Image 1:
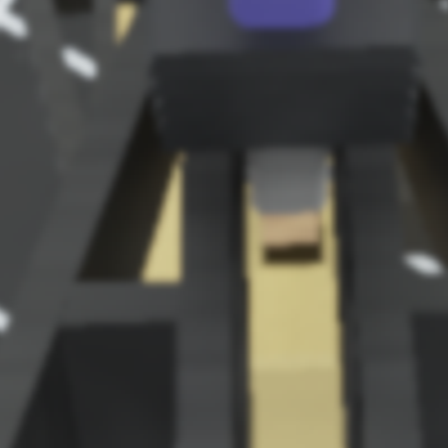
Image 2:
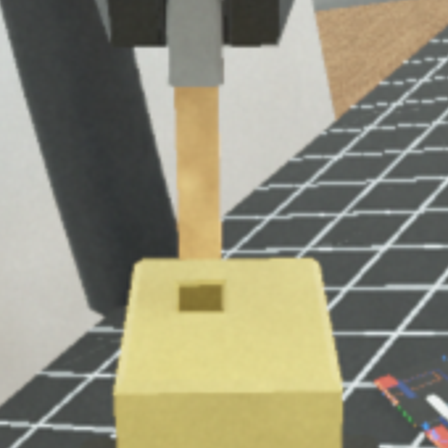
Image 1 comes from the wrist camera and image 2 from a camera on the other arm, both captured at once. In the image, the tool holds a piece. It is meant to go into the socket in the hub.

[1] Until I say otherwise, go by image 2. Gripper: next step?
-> It's lined up and straight, so guide it straight in.
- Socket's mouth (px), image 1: (292, 210)
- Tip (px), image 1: (289, 193)
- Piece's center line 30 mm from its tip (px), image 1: (283, 37)
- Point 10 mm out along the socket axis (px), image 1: (290, 168)
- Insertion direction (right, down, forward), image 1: [0.01, 0.29, 0.96]
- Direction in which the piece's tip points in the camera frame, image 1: [0.01, 0.29, 0.96]
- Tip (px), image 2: (200, 247)
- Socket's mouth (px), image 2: (200, 295)
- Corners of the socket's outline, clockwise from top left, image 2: (178, 281), (223, 281), (223, 310), (176, 310)
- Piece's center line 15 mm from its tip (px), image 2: (196, 78)
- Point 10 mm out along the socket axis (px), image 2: (197, 189)
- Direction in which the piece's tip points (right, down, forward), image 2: [0.00, 0.85, 0.53]
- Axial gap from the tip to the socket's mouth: 4.6 mm
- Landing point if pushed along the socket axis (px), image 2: (201, 295)
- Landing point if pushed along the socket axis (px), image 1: (289, 211)
